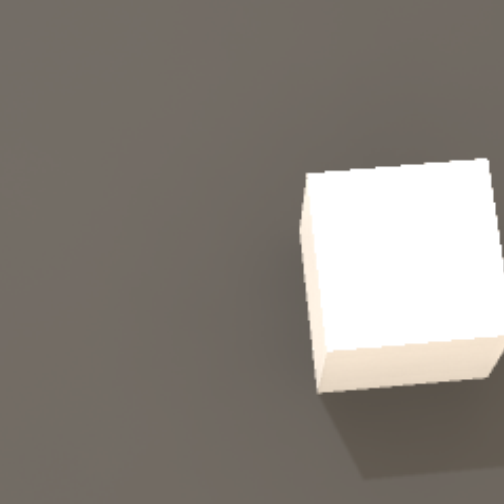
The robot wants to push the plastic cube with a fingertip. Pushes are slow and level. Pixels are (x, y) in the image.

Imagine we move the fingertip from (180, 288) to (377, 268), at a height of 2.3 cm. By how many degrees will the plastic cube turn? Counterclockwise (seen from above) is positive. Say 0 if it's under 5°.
0
